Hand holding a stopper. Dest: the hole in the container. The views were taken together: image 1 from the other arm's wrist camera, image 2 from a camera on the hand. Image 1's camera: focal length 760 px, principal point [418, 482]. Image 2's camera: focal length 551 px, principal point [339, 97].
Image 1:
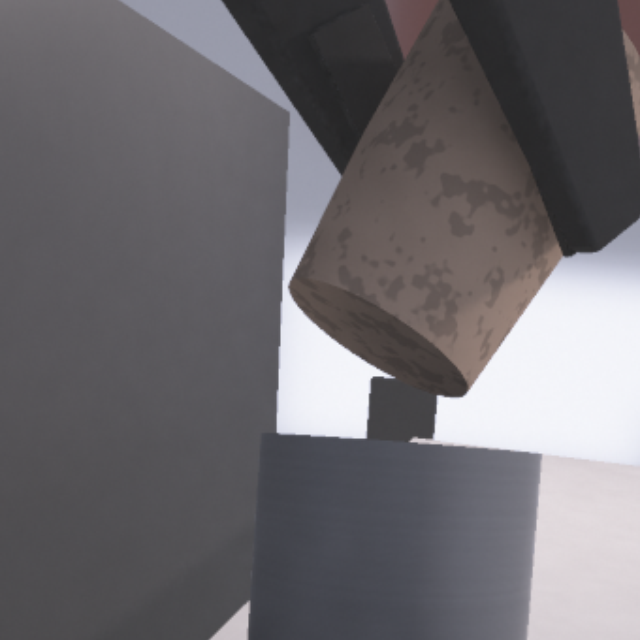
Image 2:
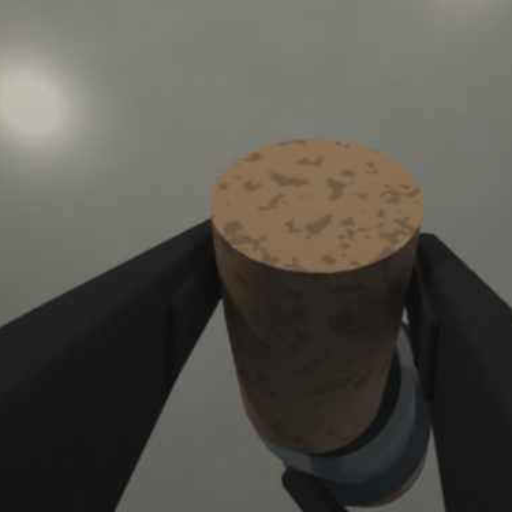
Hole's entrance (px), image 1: [402, 443]
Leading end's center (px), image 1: [378, 342]
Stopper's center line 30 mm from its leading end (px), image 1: [485, 161]
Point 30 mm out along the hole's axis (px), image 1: [418, 222]
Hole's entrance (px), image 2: [327, 370]
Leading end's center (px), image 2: [312, 380]
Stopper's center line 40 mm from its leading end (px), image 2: [316, 221]
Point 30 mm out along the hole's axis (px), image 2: [305, 336]
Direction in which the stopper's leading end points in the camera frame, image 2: [-0.04, 0.89, 0.46]
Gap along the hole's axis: 13.3 mm
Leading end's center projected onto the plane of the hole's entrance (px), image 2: [321, 392]
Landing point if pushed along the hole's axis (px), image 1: [370, 441]

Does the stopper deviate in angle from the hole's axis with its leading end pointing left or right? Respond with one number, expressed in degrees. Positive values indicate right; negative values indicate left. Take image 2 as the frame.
-8

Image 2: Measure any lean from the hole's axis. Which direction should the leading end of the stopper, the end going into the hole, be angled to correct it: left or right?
right

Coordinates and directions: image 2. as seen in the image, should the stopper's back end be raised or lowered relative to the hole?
it should be lowered.

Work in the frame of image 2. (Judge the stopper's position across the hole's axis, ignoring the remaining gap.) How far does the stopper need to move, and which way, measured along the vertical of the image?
4.3 mm toward the top
